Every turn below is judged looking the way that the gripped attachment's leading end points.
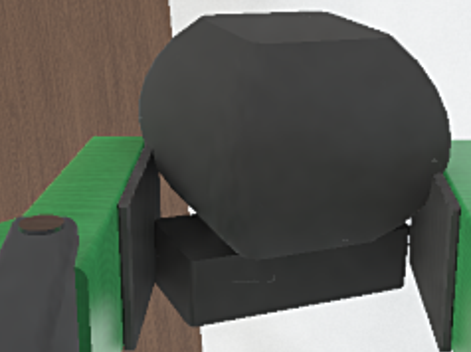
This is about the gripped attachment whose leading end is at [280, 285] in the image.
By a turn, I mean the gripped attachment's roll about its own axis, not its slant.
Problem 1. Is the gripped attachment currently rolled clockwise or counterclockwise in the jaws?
Counterclockwise

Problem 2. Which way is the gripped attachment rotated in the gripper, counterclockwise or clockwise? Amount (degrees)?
Counterclockwise, 26 degrees
